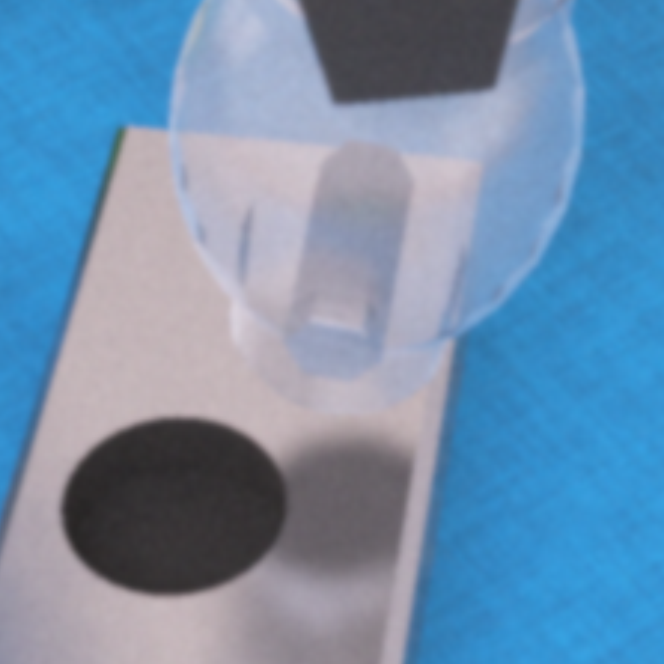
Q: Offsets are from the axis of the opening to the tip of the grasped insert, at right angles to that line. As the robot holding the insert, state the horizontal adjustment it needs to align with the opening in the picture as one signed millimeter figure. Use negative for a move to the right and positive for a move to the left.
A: +17.5 mm
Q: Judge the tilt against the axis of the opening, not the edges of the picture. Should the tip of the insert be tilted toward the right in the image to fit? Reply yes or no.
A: yes
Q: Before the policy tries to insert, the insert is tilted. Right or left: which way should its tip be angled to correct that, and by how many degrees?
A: Right, 7 degrees
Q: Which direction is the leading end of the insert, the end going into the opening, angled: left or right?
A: left
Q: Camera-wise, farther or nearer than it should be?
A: Farther
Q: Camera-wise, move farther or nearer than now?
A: Nearer
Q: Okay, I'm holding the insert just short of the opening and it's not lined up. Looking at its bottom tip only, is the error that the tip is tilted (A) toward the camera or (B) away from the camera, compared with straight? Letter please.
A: B
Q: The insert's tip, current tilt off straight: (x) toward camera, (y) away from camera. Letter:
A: y
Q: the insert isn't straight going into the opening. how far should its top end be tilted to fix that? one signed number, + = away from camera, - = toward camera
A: +4°
